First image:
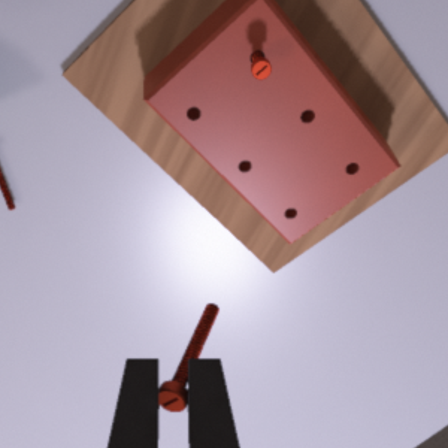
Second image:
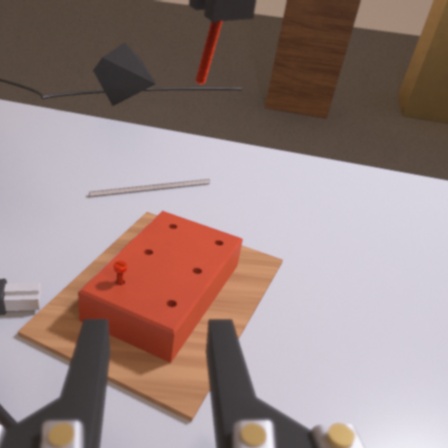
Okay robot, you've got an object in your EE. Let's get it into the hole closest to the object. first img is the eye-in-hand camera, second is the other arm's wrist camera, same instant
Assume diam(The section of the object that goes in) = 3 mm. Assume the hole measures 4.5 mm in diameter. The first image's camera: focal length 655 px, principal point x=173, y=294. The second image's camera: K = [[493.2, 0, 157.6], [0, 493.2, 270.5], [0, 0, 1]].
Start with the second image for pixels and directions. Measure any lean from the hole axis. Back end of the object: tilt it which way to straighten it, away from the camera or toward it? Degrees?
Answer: Away from the camera, 18°
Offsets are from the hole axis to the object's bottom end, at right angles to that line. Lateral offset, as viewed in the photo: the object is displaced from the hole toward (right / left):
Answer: Right
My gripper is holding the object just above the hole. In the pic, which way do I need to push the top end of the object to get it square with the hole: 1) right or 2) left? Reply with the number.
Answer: 2
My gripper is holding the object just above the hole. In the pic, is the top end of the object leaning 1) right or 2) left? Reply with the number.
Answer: 1
